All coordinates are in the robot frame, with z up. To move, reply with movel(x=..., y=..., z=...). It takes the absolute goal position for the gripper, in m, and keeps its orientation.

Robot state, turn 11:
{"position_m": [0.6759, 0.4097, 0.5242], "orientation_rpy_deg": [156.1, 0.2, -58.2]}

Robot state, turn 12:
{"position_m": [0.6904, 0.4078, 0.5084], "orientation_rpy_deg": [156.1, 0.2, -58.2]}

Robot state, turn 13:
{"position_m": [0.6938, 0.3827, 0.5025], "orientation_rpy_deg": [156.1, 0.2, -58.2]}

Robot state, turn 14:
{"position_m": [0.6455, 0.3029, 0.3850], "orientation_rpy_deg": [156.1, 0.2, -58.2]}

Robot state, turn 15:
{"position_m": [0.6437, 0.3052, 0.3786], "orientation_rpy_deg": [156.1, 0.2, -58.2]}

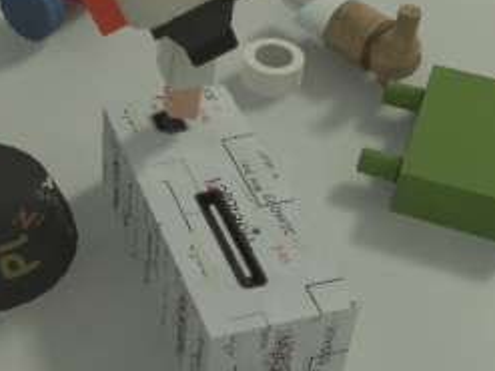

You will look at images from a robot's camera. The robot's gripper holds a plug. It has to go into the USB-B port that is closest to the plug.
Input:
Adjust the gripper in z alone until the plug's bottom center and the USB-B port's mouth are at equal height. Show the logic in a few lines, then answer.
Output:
Now at [0.6437, 0.3052, 0.3786]
Move by [0.0000, 0.0000, -0.0047]
x: 0.6437 + 0.0000 = 0.6437
y: 0.3052 + 0.0000 = 0.3052
z: 0.3786 - 0.0047 = 0.3739
Answer: movel(x=0.6437, y=0.3052, z=0.3739)

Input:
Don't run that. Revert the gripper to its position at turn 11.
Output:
movel(x=0.6759, y=0.4097, z=0.5242)
